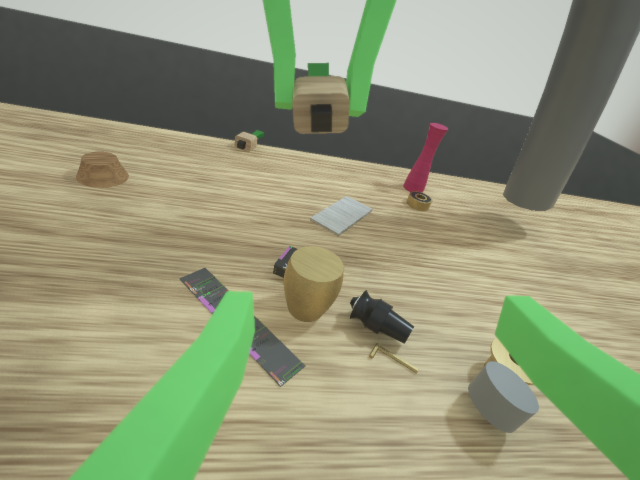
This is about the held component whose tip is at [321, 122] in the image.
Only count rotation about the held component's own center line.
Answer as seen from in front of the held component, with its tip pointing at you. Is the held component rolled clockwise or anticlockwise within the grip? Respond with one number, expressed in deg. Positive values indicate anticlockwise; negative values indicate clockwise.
8

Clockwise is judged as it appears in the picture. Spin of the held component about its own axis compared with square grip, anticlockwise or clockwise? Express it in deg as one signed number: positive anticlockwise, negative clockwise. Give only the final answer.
8
